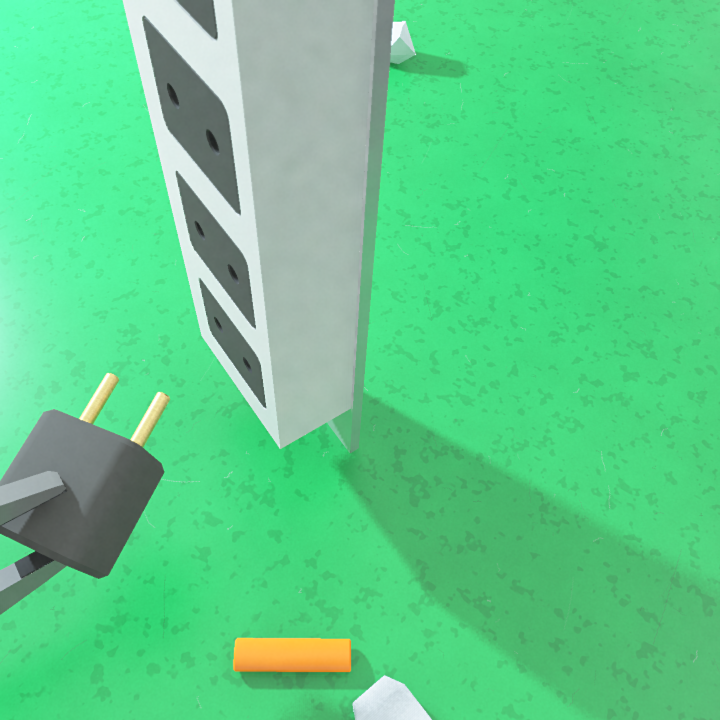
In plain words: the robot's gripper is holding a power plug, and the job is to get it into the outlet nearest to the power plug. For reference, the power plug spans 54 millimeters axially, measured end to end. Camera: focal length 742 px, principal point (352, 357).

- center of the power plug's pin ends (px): (138, 385)
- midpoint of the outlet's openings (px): (232, 344)
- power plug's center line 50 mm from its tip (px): (49, 538)
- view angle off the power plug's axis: 78°
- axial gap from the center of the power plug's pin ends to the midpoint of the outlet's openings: 32 mm
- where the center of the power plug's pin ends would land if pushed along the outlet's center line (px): (231, 338)

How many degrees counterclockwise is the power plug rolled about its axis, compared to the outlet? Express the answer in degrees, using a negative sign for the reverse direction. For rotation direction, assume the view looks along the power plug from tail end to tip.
4

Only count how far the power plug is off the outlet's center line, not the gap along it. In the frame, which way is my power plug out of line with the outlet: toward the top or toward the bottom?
top

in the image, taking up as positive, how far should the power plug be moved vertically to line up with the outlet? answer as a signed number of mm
-2 mm

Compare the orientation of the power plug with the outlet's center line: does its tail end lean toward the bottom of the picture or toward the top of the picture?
down

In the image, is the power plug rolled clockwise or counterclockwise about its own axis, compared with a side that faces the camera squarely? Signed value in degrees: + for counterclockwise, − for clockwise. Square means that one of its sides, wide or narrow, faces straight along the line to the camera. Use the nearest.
33

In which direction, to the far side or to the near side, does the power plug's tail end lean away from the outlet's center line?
near side

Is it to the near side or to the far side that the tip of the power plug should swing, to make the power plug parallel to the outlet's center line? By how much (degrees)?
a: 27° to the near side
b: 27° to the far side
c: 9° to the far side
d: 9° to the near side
d
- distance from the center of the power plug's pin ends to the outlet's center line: 3 mm
